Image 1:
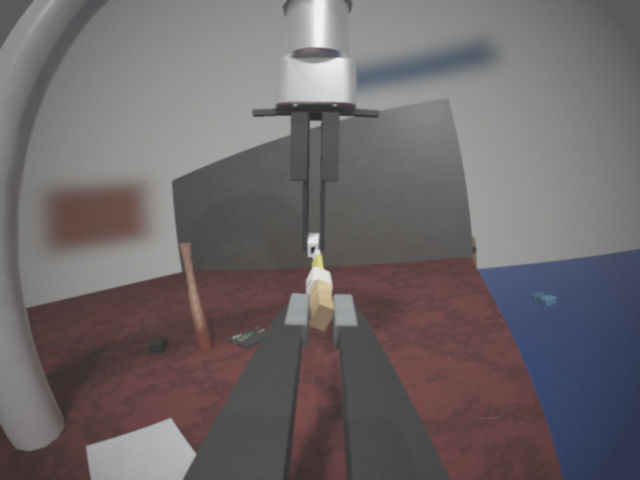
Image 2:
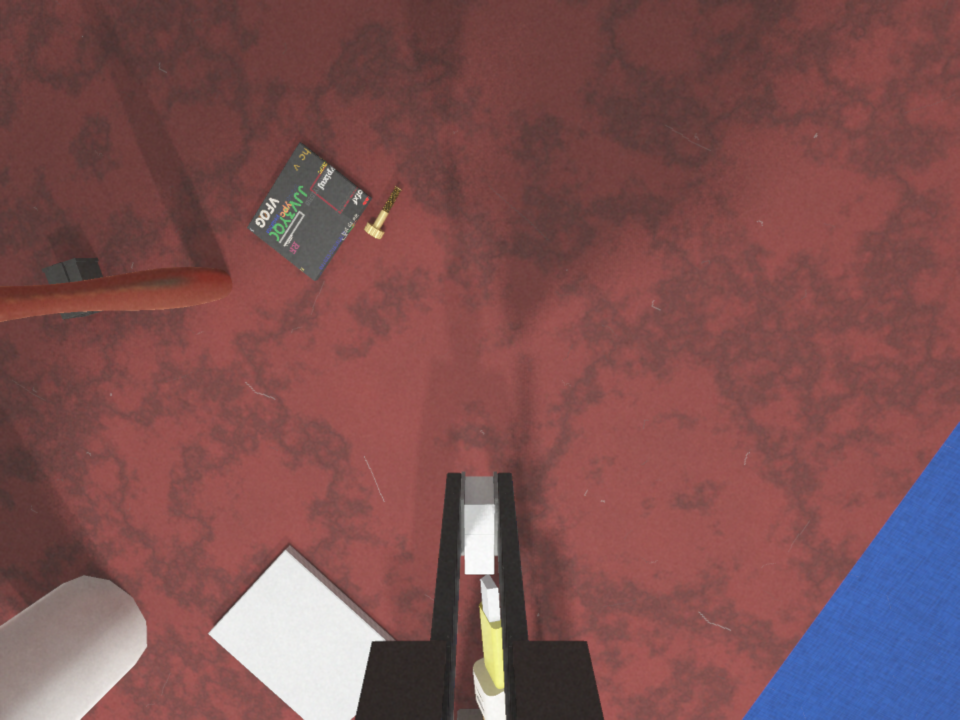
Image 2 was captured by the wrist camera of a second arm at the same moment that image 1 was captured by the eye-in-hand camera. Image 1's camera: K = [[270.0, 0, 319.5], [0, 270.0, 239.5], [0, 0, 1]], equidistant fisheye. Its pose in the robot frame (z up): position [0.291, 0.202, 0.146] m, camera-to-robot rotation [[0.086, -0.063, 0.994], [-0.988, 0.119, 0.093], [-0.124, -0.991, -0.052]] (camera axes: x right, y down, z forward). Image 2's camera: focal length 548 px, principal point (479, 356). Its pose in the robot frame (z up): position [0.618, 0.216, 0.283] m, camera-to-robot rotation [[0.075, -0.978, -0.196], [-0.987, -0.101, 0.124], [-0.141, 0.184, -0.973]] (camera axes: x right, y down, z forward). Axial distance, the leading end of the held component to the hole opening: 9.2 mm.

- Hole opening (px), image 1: (312, 250)
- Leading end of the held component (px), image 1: (316, 252)
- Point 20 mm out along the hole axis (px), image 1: (311, 259)
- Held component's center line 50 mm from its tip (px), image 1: (318, 280)
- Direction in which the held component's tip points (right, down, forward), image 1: [-0.05, -0.33, 0.94]
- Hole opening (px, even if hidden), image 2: (479, 558)
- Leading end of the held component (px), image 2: (488, 582)
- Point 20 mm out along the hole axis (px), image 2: (479, 601)
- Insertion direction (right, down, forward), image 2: [0.00, -0.89, -0.45]
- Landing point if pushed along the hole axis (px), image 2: (488, 561)
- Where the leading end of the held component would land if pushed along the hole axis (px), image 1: (316, 248)

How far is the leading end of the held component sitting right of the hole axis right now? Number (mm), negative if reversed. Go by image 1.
2.8

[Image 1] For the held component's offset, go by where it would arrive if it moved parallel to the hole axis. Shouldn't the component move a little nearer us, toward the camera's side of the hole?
No

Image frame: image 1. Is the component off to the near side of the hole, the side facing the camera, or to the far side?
near

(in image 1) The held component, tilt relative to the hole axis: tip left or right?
Left

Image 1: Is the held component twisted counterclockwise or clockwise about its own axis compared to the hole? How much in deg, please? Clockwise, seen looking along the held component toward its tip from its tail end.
Clockwise, 25 deg

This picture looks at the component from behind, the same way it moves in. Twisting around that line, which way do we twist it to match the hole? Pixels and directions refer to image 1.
Counterclockwise.

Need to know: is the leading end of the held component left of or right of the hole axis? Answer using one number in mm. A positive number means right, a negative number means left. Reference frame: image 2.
2.9

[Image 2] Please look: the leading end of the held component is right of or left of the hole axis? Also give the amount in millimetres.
Right, 2.9 mm
